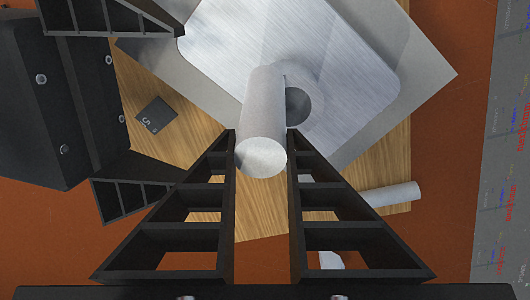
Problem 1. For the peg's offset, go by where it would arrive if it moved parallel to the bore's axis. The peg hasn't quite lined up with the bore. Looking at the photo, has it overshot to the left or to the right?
It has overshot to the left.
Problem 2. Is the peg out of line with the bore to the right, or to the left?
left
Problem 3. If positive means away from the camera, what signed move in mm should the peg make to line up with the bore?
+15.8 mm
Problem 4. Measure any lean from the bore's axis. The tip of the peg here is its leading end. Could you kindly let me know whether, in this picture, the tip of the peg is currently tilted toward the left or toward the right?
The tip is tilted toward the right.
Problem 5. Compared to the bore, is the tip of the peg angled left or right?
Right.
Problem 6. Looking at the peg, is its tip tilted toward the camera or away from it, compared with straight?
toward
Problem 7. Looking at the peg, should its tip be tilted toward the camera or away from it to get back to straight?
away
